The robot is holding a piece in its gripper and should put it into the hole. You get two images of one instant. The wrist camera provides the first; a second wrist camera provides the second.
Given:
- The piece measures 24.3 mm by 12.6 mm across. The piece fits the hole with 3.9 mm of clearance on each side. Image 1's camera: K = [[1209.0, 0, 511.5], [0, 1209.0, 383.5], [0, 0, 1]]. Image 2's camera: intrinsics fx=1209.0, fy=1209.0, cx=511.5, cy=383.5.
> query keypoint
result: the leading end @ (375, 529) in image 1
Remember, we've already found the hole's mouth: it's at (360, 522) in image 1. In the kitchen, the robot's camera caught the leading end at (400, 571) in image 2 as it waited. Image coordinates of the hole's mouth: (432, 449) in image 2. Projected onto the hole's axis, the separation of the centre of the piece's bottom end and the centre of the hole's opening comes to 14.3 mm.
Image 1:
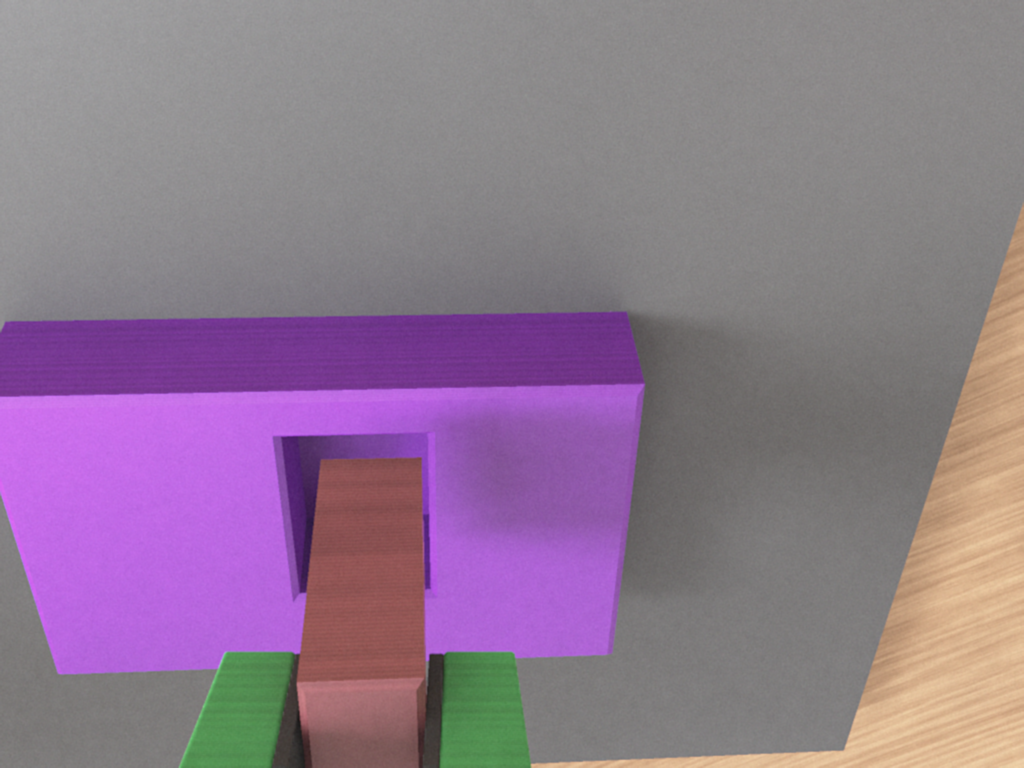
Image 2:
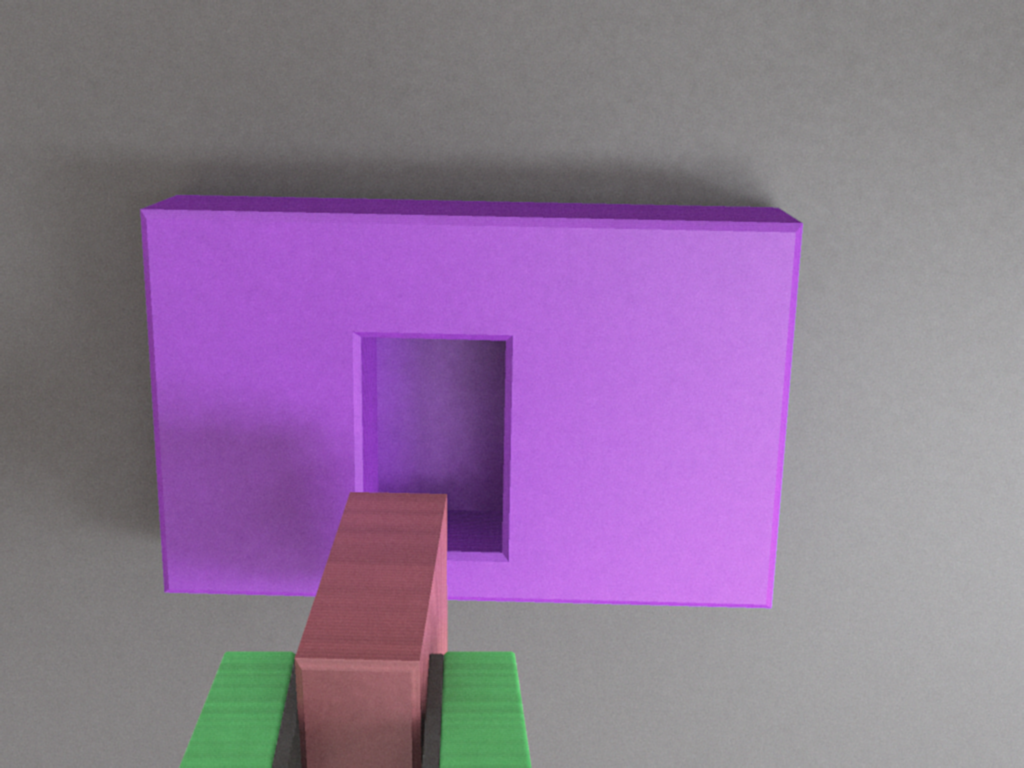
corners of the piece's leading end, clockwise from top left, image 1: (328, 460), (415, 458), (418, 593), (338, 595)
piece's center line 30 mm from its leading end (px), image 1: (368, 701)
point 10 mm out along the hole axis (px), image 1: (357, 572)
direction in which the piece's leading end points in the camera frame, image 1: [-0.07, -0.53, 0.84]
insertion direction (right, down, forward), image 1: [-0.07, -0.62, 0.79]
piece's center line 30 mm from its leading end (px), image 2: (371, 708)
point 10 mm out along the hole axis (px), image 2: (426, 473)
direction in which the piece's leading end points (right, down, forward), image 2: [0.02, -0.36, 0.93]
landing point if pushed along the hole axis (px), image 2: (411, 531)
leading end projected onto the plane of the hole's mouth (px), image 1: (377, 457)

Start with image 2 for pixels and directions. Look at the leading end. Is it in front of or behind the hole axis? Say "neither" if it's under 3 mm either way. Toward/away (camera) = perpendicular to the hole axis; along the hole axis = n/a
behind

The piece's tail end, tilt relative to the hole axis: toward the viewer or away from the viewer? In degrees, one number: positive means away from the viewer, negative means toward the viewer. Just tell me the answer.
5.7

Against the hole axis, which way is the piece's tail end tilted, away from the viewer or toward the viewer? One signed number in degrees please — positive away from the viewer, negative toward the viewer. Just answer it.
5.7

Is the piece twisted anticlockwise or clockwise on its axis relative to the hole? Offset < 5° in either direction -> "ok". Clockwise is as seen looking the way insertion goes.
ok

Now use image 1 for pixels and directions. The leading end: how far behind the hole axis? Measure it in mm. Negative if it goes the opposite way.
-12.7

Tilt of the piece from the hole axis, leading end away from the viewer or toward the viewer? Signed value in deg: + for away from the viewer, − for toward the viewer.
5.9

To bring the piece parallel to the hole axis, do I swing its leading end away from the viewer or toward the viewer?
toward
